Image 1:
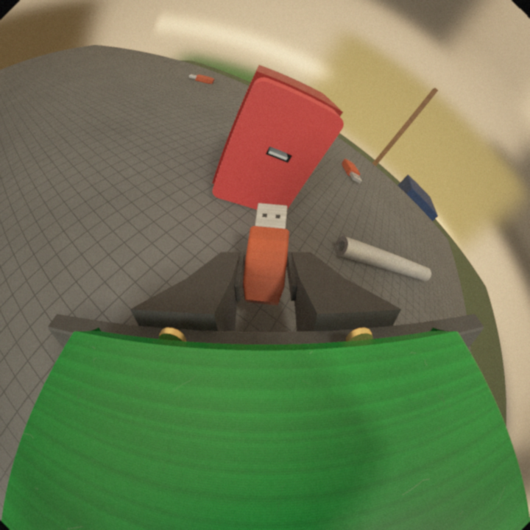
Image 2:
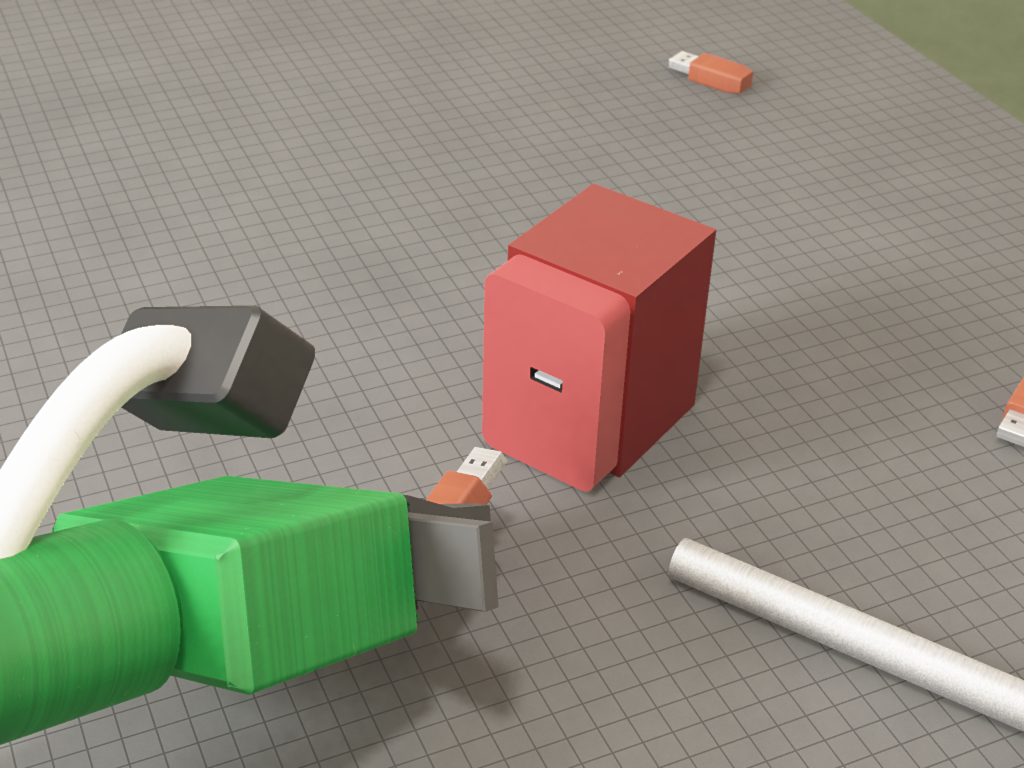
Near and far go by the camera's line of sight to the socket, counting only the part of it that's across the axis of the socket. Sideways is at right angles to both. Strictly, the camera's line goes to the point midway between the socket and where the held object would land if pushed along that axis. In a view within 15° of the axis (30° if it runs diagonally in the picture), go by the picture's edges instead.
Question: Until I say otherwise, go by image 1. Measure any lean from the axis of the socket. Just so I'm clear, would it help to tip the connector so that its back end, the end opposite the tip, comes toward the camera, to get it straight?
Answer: Yes

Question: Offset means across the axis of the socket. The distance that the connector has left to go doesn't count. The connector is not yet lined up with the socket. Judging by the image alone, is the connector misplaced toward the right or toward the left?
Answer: Toward the left

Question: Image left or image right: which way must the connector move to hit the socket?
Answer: Image right

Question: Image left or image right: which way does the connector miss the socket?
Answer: Image left

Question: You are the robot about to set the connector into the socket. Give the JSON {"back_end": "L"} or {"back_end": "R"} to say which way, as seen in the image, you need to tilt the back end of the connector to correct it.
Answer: {"back_end": "R"}

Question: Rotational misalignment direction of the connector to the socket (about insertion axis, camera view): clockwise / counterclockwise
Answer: counterclockwise

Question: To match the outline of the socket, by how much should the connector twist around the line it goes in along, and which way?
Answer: Clockwise, 23°.

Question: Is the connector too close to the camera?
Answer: No.

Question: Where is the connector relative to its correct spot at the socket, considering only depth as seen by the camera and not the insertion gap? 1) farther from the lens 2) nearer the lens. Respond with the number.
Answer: 1

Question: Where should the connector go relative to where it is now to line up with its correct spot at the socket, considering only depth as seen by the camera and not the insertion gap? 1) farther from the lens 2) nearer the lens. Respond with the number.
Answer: 2
